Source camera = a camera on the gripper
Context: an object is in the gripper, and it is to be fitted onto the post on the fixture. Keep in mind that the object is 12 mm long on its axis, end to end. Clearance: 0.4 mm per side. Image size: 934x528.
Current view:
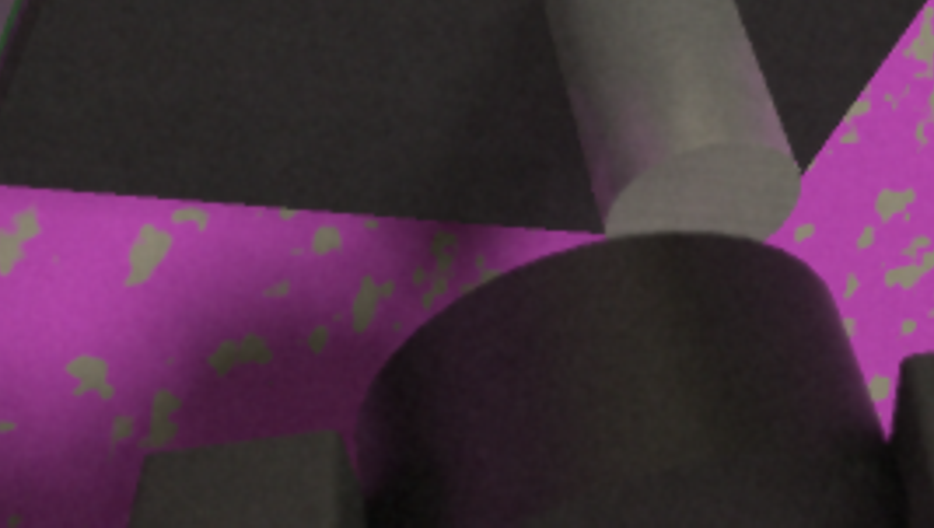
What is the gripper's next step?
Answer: Shift the object 8 mm right and 3 mm to the far side. Then guide it straight on.

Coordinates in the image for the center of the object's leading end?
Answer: (602, 385)

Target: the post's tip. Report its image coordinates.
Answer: (704, 209)

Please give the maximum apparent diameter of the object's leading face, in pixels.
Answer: 499

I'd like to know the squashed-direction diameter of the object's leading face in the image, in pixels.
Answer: 267

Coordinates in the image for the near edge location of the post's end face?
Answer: (689, 149)

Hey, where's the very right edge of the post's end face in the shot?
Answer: (800, 177)

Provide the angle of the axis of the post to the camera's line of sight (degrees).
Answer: 57

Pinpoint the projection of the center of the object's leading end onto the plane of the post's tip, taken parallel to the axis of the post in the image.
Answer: (562, 224)

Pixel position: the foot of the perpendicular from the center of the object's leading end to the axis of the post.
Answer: (755, 365)
